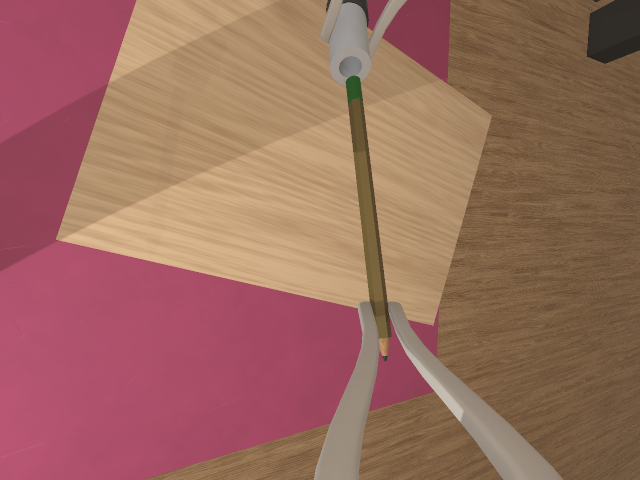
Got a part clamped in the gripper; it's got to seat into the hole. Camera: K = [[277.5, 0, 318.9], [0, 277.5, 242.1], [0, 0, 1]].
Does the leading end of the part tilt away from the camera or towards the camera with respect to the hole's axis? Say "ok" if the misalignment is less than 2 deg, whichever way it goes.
Towards
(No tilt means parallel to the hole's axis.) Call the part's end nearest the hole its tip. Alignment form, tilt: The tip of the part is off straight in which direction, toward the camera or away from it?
The tip is off straight by 11° toward the camera.
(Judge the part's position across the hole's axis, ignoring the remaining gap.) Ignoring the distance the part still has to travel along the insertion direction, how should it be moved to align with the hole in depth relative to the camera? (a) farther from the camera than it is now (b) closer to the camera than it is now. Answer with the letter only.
a
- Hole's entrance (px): [350, 67]
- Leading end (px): [352, 80]
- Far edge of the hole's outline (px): [351, 77]
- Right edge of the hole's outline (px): [361, 65]
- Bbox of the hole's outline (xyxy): [339, 56, 361, 77]
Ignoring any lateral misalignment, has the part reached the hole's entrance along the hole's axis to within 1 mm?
No
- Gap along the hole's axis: 13.2 mm
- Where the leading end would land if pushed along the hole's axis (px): [351, 63]
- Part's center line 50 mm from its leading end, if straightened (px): [357, 154]
